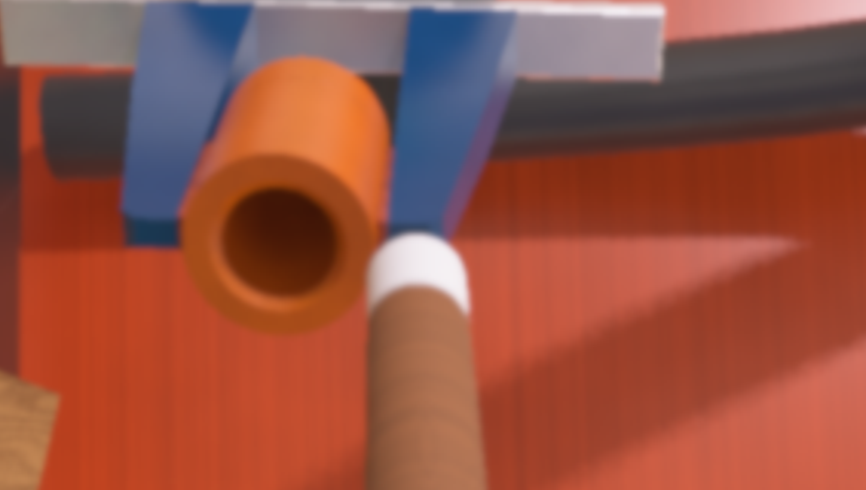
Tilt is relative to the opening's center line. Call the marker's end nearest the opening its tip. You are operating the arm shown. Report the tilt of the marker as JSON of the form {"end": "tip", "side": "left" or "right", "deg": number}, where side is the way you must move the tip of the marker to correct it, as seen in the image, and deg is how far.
{"end": "tip", "side": "right", "deg": 3}

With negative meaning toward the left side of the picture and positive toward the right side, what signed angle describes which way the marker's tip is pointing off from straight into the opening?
-3°

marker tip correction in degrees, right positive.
3

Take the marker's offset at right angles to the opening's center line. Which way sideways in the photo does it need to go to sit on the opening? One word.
left
